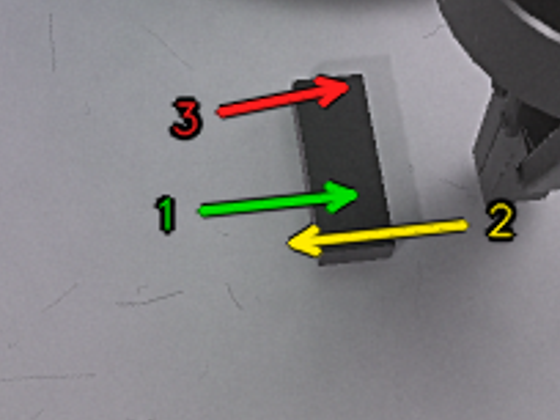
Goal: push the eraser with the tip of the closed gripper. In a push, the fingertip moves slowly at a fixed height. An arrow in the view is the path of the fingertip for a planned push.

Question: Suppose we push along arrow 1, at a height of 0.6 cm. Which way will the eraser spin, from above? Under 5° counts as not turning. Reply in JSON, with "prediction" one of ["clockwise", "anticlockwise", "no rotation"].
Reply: {"prediction": "anticlockwise"}
